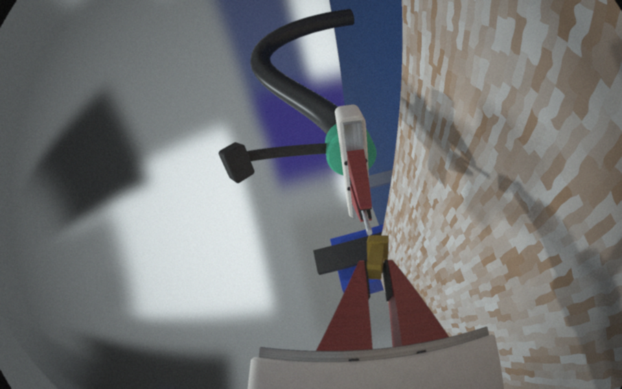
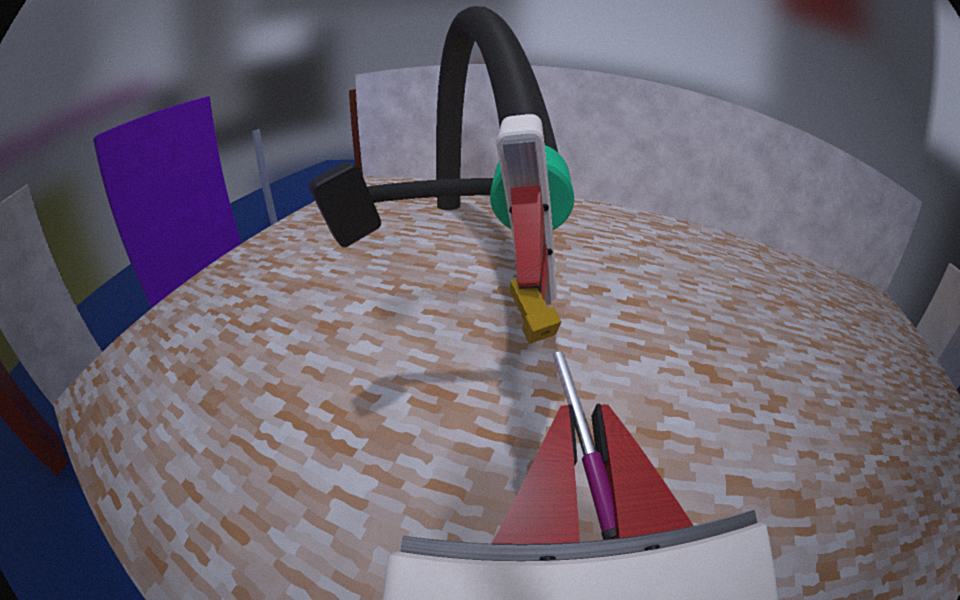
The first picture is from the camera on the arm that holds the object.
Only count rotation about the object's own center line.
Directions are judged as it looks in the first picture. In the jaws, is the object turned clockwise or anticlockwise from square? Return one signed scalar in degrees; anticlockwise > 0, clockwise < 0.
7.1
